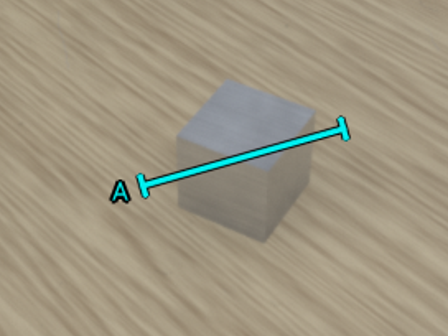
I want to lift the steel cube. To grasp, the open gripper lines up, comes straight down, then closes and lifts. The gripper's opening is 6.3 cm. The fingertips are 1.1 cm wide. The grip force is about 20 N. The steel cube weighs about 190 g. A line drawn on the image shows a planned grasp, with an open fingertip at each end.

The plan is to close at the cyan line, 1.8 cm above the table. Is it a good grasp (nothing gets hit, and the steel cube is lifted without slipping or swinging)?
Yes.
